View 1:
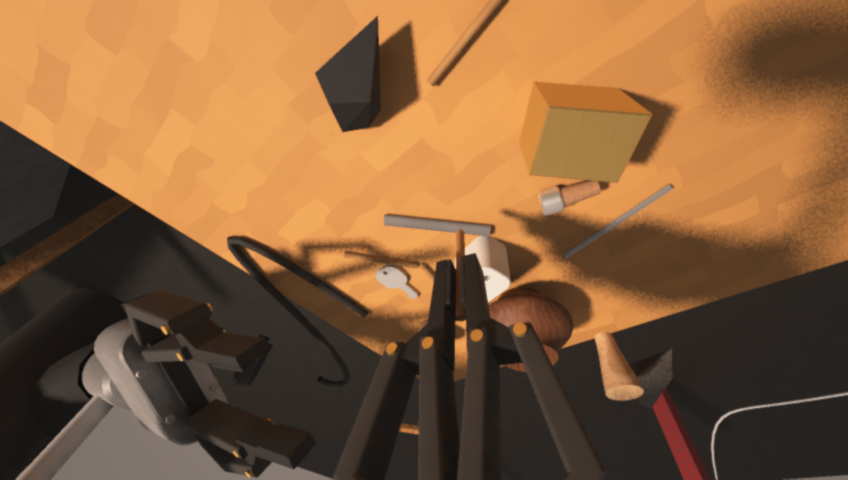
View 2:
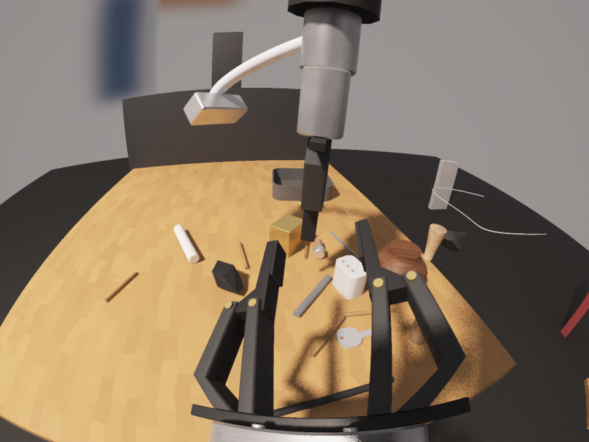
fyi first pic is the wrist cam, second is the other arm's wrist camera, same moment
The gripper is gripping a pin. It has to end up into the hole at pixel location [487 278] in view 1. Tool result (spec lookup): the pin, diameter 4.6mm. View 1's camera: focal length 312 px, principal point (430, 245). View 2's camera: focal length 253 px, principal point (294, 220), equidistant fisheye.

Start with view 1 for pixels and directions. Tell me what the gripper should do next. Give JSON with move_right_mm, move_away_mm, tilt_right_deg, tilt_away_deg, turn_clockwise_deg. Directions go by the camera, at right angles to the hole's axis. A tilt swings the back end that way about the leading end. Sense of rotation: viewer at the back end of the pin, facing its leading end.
{"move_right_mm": 15.1, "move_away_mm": 39.7, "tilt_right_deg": -1, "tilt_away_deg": -2, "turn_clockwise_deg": 0}
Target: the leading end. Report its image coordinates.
(460, 230)
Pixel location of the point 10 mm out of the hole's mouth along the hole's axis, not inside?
(488, 290)
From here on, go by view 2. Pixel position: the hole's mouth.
(344, 261)
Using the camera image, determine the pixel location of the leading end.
(305, 259)
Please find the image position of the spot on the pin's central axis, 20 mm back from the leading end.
(307, 243)
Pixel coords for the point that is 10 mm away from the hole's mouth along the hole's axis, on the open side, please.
(345, 253)
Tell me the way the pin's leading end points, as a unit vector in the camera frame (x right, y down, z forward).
[-0.08, 0.88, 0.47]
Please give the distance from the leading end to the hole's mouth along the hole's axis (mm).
0.2 mm
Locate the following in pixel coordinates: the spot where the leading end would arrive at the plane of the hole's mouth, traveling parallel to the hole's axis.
(305, 259)
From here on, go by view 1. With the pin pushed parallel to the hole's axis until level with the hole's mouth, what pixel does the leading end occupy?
(460, 229)
